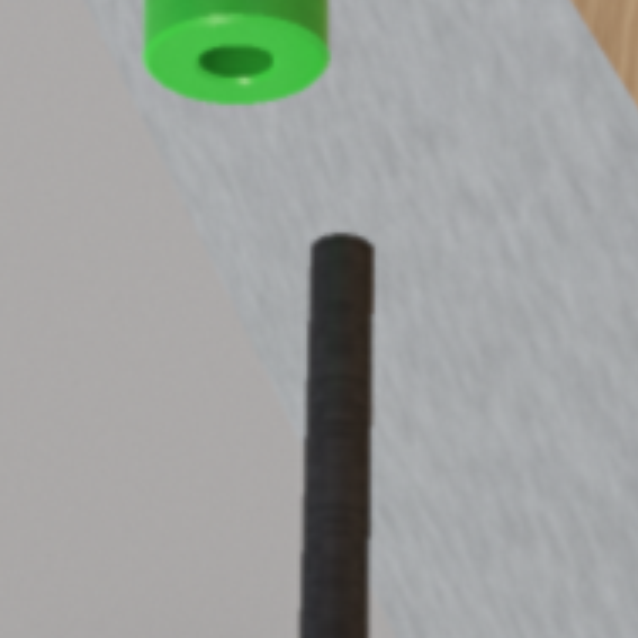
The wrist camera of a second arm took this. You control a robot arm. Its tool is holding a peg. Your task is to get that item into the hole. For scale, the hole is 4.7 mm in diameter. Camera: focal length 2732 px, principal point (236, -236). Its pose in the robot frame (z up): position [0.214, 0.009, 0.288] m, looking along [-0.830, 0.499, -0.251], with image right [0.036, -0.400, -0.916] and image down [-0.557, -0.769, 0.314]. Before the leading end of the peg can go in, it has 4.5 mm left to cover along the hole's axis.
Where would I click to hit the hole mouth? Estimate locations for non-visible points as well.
(236, 65)
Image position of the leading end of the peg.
(342, 245)
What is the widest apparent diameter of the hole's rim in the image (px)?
75
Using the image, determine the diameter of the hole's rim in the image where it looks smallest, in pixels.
35
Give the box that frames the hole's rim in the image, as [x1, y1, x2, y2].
[198, 47, 274, 82]
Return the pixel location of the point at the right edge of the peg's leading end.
(374, 246)
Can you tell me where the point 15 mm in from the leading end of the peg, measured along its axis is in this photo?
(337, 465)
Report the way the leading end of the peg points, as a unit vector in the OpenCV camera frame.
[0.04, -0.82, 0.57]
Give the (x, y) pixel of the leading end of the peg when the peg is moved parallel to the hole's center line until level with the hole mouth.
(341, 182)
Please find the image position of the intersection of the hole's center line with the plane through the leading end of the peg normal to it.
(236, 131)
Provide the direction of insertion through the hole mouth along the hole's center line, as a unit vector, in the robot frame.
[0.00, 0.92, -0.40]
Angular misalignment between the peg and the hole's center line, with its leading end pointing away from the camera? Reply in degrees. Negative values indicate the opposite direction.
1
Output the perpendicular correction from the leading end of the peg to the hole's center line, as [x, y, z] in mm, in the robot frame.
[16.7, 3.1, 7.0]
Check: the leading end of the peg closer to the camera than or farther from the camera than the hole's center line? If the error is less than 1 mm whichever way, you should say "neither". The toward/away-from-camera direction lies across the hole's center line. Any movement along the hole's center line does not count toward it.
farther
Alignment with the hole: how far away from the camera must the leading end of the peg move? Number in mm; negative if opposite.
-17.1
